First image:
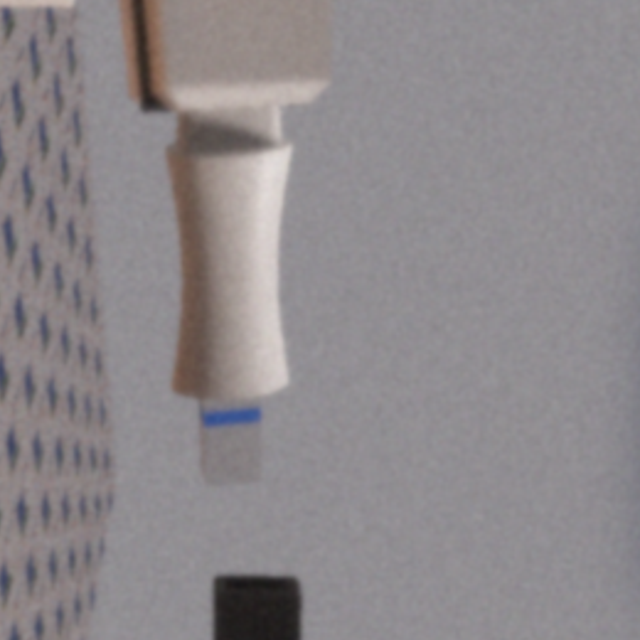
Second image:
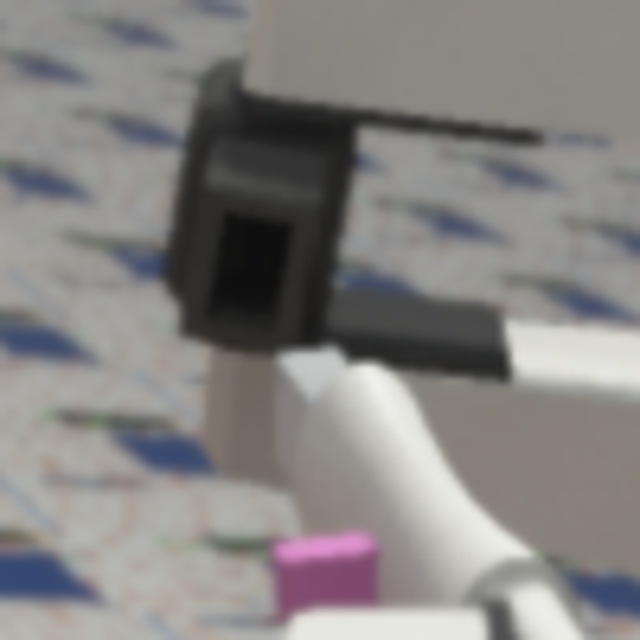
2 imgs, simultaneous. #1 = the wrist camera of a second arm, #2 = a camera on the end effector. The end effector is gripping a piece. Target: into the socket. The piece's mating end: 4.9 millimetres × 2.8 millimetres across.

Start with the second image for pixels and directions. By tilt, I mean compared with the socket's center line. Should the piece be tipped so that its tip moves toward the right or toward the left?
Its tip should move toward the right.

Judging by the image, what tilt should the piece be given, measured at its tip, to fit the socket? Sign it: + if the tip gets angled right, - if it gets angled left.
17°

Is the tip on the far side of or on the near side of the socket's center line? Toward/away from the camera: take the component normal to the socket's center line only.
Far side

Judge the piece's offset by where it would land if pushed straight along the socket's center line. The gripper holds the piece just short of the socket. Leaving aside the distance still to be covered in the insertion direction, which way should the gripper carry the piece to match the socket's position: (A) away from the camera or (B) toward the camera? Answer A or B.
B

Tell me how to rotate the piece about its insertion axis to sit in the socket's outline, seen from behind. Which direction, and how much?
Clockwise, 11 degrees

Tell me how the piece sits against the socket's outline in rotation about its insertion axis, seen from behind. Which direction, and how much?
Counterclockwise, 11 degrees

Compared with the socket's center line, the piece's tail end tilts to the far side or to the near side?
Far side

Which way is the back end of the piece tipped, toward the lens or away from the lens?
Away from the lens

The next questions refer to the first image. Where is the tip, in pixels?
(230, 476)

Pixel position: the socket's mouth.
(257, 583)

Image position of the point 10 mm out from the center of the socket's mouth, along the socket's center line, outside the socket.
(258, 476)

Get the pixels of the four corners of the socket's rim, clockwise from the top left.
(226, 577), (286, 578), (288, 589), (226, 588)

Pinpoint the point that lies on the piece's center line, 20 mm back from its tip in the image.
(228, 263)

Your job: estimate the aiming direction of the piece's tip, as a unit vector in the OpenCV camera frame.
[0.03, 0.90, 0.43]

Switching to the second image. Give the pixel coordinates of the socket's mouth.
(249, 272)

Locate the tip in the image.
(304, 401)

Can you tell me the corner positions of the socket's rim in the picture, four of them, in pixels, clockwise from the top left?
(223, 210), (294, 223), (274, 333), (203, 320)

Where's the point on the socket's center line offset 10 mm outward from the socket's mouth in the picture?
(239, 329)

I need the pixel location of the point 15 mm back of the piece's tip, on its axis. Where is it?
(400, 529)

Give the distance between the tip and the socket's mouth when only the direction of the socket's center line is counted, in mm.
11

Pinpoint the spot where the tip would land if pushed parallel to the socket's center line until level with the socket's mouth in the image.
(311, 335)

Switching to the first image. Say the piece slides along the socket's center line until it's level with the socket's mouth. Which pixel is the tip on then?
(229, 594)
